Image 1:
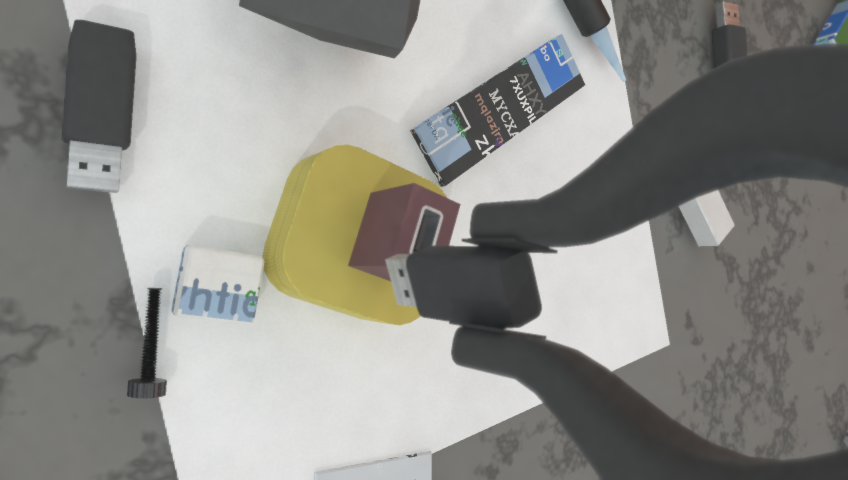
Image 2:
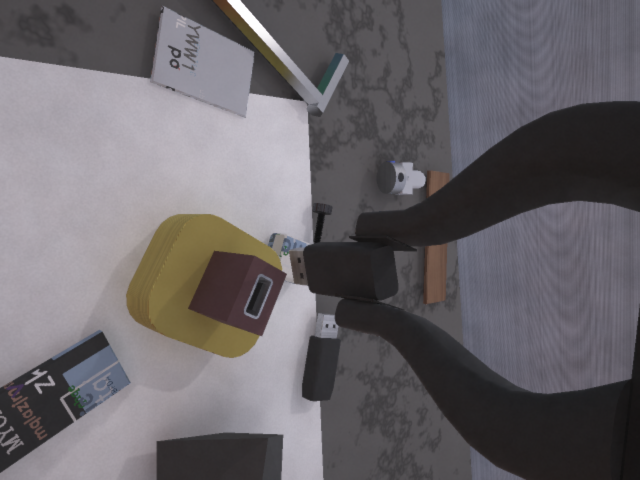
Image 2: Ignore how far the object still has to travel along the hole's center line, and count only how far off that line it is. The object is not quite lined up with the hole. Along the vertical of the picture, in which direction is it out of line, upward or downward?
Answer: Upward
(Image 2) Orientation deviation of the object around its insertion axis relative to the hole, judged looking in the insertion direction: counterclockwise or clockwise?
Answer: counterclockwise
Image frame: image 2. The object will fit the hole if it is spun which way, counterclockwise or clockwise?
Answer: clockwise
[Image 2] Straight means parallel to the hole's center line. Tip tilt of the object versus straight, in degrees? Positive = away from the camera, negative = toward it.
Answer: +6°
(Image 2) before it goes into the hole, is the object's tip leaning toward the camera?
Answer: no
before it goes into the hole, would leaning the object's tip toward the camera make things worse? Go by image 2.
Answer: no
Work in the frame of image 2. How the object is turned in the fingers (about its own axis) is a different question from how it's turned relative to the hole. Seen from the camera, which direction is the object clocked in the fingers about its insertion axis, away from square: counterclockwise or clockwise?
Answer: counterclockwise
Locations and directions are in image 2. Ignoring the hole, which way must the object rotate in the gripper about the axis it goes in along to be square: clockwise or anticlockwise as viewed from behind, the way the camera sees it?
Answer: clockwise
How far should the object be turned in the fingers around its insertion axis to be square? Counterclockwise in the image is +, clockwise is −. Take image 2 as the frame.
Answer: -29°
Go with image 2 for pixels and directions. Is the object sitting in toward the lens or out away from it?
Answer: out
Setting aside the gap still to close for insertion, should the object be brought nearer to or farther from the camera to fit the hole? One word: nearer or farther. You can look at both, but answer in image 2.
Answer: nearer
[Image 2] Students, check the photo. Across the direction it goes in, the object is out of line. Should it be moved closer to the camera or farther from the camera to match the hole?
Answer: Closer
